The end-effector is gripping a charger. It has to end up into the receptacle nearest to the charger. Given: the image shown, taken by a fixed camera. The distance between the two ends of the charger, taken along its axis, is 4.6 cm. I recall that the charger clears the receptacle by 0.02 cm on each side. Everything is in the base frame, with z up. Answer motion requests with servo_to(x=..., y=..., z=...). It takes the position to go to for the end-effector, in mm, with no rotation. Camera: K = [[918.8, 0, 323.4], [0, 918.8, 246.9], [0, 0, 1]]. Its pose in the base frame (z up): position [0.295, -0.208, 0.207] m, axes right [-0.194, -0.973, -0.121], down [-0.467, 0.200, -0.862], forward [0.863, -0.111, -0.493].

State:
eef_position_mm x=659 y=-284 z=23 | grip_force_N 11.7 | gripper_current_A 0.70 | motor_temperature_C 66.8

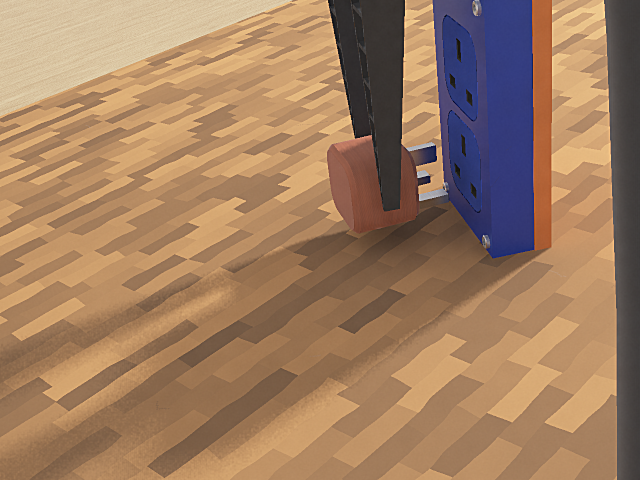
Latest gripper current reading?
0.70 A
